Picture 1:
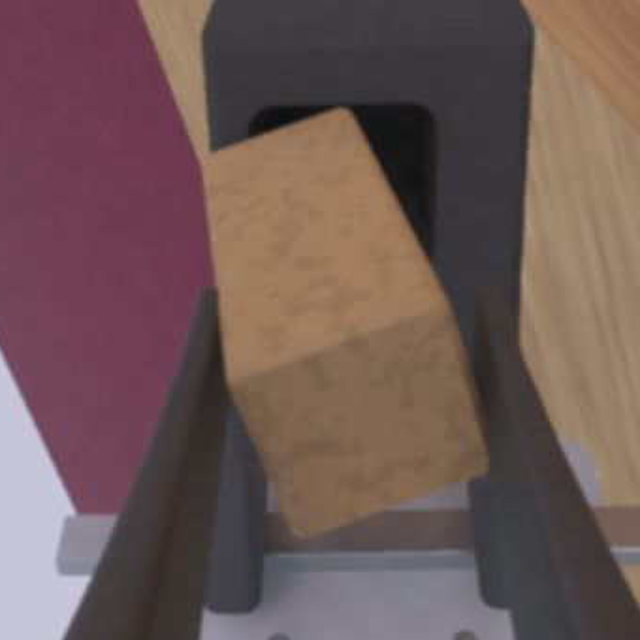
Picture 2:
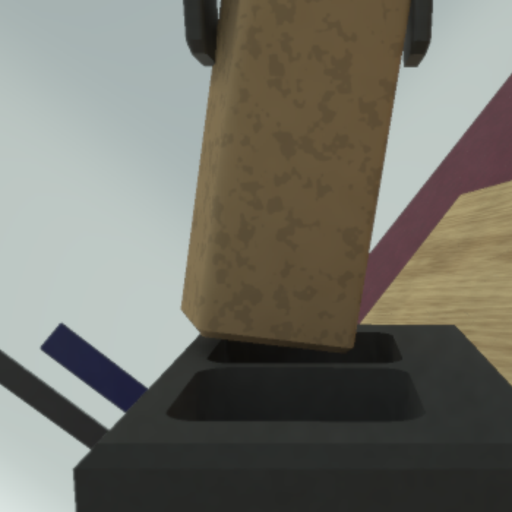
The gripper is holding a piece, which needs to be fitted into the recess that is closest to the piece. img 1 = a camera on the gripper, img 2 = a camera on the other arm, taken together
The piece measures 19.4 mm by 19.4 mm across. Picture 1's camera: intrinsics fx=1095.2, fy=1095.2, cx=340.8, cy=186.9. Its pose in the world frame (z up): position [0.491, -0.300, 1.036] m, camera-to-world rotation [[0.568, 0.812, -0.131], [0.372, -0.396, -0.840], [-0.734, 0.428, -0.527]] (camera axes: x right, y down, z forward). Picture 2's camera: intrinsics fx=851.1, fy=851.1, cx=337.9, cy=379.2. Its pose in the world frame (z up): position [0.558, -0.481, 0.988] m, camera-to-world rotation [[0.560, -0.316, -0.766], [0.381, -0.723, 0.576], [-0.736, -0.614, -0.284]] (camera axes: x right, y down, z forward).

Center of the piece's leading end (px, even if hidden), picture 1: (298, 197)
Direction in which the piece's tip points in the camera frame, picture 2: [-0.16, 0.97, 0.17]
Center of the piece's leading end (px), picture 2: (262, 333)
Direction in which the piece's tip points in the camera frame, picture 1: [-0.16, -0.39, 0.91]
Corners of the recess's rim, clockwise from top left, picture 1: (246, 105), (438, 102), (435, 269), (256, 272)
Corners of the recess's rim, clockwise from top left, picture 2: (227, 331), (391, 331), (405, 363), (202, 363)
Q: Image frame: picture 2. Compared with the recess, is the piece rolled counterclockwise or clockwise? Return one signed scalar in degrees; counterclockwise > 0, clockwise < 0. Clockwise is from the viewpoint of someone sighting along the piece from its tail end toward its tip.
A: 16.1
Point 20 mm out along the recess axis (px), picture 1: (345, 270)
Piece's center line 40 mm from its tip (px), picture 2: (310, 8)
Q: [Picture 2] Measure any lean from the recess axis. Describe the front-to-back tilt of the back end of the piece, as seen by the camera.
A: Leaning away from the camera
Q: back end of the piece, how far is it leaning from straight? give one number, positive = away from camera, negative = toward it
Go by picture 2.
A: +1.9°
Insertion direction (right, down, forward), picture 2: [0.00, 0.98, 0.21]
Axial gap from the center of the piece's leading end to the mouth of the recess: 1.6 mm
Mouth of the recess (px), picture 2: (306, 346)
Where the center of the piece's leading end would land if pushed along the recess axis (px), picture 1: (298, 191)
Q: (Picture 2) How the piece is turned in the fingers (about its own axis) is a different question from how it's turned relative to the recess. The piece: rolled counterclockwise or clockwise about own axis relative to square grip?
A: Counterclockwise
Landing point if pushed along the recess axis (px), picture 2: (262, 346)
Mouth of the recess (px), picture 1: (344, 190)
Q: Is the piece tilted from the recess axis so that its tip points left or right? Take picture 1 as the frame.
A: Left
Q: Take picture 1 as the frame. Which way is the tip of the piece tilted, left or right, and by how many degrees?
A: Left, 8.9 degrees
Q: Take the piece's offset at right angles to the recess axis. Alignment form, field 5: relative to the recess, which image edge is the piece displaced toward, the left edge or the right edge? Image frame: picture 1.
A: Left edge
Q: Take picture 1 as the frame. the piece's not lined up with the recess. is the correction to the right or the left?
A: to the right
